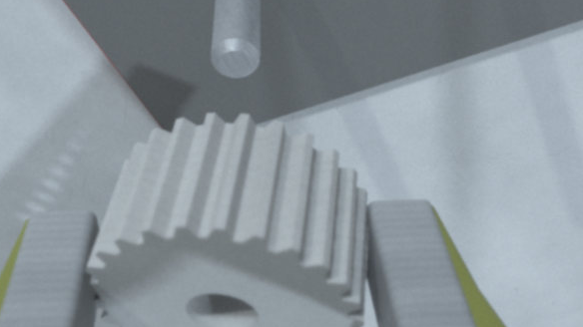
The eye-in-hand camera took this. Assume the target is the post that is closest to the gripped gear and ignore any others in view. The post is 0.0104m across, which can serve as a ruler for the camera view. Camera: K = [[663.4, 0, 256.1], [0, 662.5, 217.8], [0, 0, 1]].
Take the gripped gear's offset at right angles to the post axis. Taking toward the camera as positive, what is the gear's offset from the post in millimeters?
4 mm
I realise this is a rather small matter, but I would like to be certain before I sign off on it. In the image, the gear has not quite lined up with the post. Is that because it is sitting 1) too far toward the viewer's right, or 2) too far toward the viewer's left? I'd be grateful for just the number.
1
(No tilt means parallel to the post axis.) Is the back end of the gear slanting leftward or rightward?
It slants leftward.
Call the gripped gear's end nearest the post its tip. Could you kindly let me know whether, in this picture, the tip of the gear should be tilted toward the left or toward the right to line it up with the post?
The tip should be tilted toward the left.
